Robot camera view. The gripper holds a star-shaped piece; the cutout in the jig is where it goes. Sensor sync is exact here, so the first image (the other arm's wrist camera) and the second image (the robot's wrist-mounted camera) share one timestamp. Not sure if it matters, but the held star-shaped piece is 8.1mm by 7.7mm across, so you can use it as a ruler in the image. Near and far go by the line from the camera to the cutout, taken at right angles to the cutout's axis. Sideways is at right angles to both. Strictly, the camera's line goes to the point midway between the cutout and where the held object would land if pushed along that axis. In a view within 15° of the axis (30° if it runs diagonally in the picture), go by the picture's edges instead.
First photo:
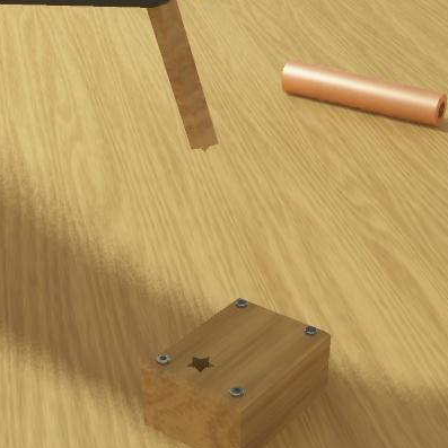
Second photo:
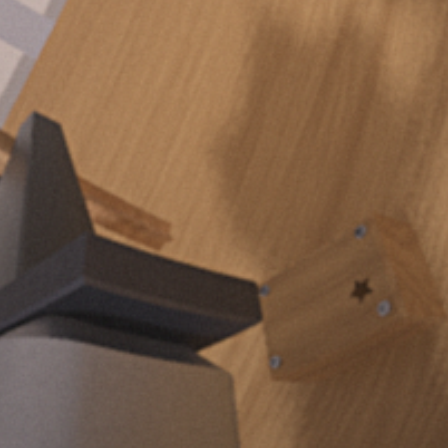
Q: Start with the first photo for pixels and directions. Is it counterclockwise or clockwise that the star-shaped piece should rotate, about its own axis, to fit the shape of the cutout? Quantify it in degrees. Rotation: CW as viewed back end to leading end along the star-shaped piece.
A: clockwise, 0.5 degrees
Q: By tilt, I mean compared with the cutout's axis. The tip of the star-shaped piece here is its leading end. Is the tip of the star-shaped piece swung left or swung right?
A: It's swung right.
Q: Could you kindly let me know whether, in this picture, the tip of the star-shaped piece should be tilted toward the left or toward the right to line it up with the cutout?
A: The tip should be tilted toward the left.
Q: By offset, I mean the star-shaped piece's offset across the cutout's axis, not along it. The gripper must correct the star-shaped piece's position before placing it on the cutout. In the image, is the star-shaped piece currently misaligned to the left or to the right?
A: To the right
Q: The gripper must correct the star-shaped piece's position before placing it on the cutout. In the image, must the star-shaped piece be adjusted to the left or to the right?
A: To the left
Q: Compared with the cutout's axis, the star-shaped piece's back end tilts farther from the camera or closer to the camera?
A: closer
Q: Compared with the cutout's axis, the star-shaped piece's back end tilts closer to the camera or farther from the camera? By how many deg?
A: closer, 8.2 degrees
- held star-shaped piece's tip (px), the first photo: (204, 144)
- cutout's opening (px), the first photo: (200, 363)
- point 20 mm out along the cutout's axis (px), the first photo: (199, 313)
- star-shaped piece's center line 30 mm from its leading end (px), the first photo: (174, 46)
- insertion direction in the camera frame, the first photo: [-0.07, 0.79, 0.61]
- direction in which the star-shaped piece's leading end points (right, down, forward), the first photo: [0.17, 0.67, 0.73]
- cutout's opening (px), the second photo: (361, 289)
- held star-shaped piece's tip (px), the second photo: (162, 237)
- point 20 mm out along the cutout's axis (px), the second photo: (321, 282)
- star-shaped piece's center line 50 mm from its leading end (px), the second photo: (9, 158)
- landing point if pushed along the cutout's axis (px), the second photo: (357, 286)
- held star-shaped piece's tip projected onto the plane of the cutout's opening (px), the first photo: (207, 364)
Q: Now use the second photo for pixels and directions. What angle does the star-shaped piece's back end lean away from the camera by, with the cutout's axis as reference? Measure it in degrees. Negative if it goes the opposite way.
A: -16.4
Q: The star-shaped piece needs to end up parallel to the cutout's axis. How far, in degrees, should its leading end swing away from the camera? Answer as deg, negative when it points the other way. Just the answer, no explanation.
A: -16.4
